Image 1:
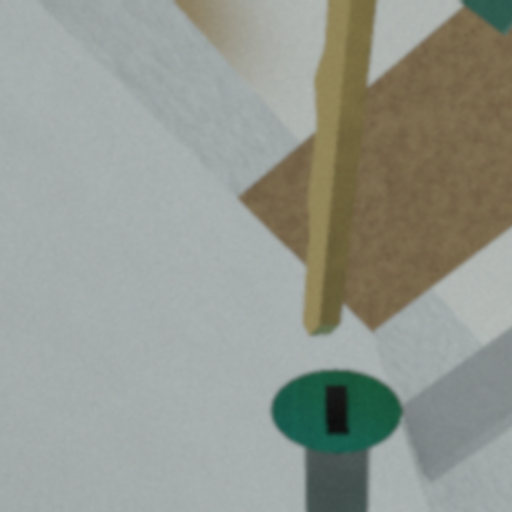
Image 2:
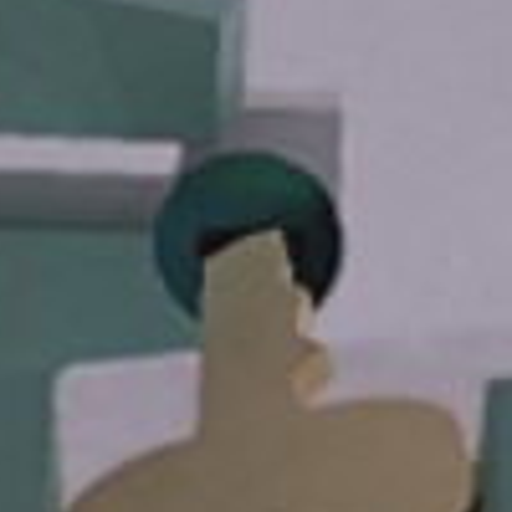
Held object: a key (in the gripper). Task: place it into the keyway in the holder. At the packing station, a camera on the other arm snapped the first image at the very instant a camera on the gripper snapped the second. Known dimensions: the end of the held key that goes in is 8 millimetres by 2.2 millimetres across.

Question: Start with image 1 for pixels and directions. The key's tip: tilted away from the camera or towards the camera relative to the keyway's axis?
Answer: Towards

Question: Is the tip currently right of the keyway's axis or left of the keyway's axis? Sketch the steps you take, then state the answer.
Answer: Tip at (316, 328), keyway at (336, 409)
Gap along the axis ≈ 9.1 mm
Pushed straight in, it lands at (317, 399)
Its miss has a component of 19.7 px left
Scale that way ≈ 9.39 px/mm
Offset = 19.7 / 9.39 = 2.1 mm
So: Left

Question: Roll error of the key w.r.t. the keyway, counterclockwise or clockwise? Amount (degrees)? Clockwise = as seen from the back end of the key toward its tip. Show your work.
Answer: Across its tip, its midline runs from (305, 329) to (326, 328)
Matched to the keyway, that would run from (305, 327) to (327, 329)
So it's rolled about 15° counterclockwise
So: 15° counterclockwise

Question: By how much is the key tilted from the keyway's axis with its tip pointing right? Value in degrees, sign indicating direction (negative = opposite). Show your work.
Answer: Tip at (316, 328)
30 mm back along its center line: (345, 14)
If it were straight, that would be at (312, 18)
The difference has a component of 33.8 px right
At about 12.34 px/mm, that's 33.8 / 12.34 = 2.7 mm
Its back end leans asin(2.7 / 30) = 5° that way, so its tip points left
So: -5

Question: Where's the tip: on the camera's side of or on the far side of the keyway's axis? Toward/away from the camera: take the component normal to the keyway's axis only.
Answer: Far side
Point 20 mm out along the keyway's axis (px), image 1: (337, 241)
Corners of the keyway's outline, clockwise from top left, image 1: (325, 385), (347, 385), (349, 435), (325, 435)
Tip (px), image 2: (266, 247)
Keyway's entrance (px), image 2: (249, 244)
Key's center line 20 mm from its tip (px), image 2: (267, 356)
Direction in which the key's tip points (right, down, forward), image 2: [-0.07, -0.36, 0.93]
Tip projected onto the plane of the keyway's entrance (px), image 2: (272, 217)

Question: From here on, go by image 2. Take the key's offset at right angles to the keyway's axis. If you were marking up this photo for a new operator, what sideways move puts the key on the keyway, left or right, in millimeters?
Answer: Left, 1.7 mm

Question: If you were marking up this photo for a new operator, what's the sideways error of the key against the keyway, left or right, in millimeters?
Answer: Right, 1.7 mm
